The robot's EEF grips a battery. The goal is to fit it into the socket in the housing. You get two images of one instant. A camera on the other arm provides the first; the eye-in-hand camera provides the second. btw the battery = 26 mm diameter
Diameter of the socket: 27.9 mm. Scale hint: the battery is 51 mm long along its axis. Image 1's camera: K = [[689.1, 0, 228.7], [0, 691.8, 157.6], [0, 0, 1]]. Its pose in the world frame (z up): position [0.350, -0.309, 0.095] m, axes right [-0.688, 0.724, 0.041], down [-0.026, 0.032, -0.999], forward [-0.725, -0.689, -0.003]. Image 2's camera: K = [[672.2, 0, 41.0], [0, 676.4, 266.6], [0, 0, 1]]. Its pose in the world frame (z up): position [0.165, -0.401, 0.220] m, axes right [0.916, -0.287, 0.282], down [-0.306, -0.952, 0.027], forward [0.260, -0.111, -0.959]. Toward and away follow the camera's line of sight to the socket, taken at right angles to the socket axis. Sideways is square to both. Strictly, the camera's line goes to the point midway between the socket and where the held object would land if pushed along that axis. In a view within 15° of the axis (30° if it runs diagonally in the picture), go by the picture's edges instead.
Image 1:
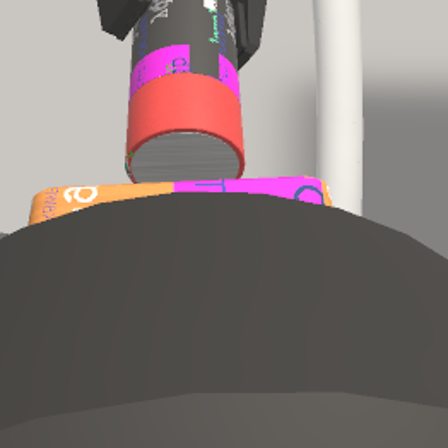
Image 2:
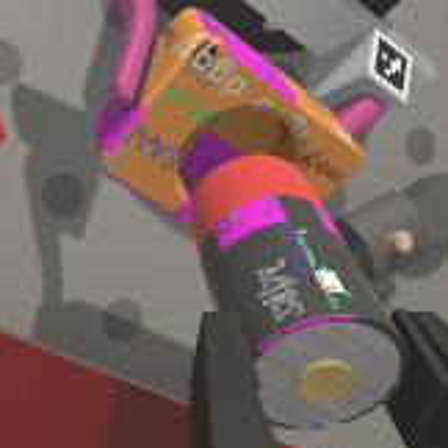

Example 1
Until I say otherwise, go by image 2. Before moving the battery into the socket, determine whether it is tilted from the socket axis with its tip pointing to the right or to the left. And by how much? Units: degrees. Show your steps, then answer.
Tip at (247, 207)
50 mm back along its center line: (322, 378)
If it were straight, that would be at (324, 377)
The difference has a component of 2.3 px to the left
At about 6.65 px/mm, that's 2.3 / 6.65 = 0.3 mm
Its tail end leans asin(0.3 / 50) = 0° that way
=> 0°

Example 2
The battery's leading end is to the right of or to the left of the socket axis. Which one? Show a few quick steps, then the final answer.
Tip at (247, 207), socket at (240, 167)
Gap along the axis ≈ 18.1 mm
Pushed straight in, it lands at (229, 167)
Its miss has a component of 9.6 px to the left
Scale that way ≈ 4.4 px/mm
Offset = 9.6 / 4.4 = 2.2 mm
=> Left

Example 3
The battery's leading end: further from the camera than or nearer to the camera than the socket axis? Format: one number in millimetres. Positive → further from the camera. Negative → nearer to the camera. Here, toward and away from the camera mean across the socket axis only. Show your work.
Image 2: tip at (247, 207), socket at (240, 167)
Image 1: tip at (185, 168), socket at (174, 237)
Let g be the gap along the axis, d the offset away from image 2's camera, and s the offset to the right in image 2
s ≈ -2.2 mm
In image 2 it looks 8.5 mm out along the axis: 0.54 g + 0.84 d + 0.01 s = 8.5
In image 1 it looks 14.8 mm out along the axis: 0.85 g - 0.26 d + 0.46 s = 14.8
Solving: g = 18.1 mm, d = -1.5 mm
=> -1.5
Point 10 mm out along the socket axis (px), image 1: (174, 195)
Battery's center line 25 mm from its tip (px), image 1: (184, 85)
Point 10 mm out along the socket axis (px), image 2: (250, 189)
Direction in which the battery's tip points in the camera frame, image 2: [0.01, -0.61, 0.79]
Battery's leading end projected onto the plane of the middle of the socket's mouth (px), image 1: (186, 240)
